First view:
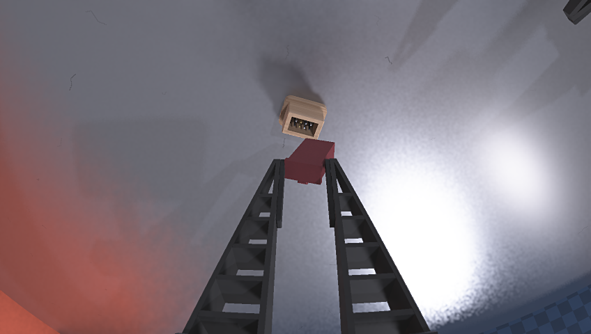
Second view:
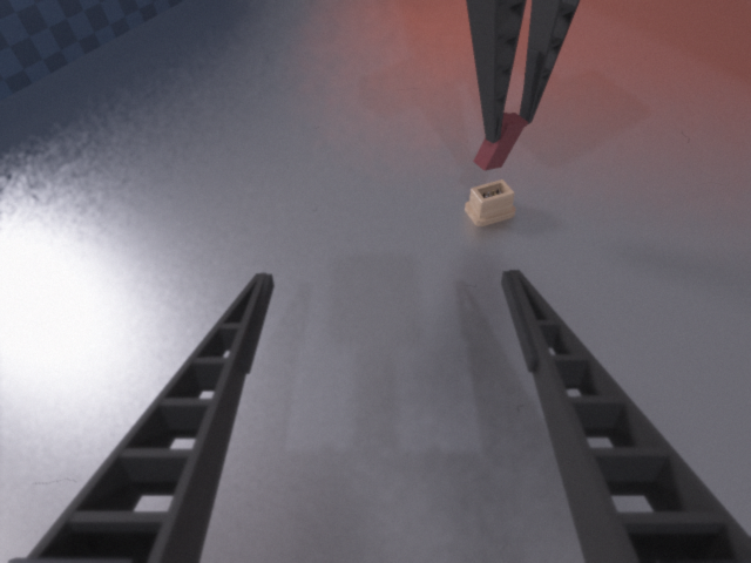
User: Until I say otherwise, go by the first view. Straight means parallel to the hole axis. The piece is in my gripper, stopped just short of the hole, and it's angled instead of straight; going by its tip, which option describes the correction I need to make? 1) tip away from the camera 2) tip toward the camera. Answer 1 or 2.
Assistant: 2
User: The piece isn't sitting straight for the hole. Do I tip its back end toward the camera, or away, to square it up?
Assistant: Away
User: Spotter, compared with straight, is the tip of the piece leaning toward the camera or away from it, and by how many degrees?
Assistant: Away from the camera, 11°
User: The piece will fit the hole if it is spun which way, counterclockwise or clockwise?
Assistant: clockwise
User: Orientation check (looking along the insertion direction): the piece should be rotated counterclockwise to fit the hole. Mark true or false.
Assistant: False
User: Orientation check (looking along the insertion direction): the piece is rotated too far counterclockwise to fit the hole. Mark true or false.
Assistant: True
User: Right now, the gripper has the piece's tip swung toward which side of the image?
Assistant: Right
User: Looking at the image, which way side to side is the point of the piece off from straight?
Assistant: Right
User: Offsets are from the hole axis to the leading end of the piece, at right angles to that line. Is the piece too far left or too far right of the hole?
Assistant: right
